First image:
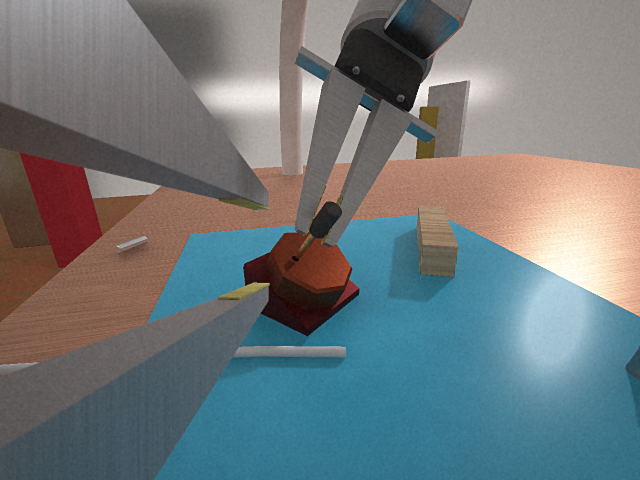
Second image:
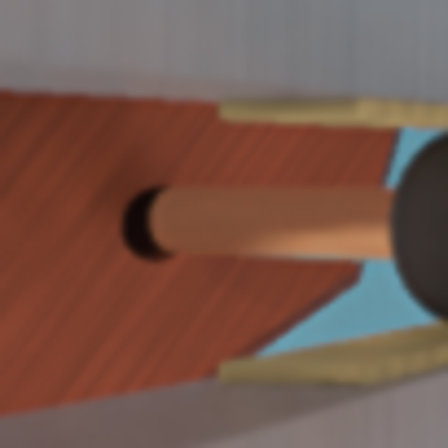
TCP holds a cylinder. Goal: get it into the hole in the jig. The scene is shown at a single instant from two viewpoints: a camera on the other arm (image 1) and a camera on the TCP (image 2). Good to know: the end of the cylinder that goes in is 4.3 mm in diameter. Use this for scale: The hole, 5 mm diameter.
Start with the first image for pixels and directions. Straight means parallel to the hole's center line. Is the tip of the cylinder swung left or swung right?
It's swung left.

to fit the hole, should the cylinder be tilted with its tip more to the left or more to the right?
right

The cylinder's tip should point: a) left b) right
b

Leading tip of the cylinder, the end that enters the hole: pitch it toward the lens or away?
Toward the lens

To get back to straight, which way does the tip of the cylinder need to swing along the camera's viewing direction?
Toward the camera

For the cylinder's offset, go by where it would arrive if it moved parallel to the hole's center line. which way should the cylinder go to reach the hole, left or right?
left

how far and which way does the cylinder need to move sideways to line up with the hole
1 mm left

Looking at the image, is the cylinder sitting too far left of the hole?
No
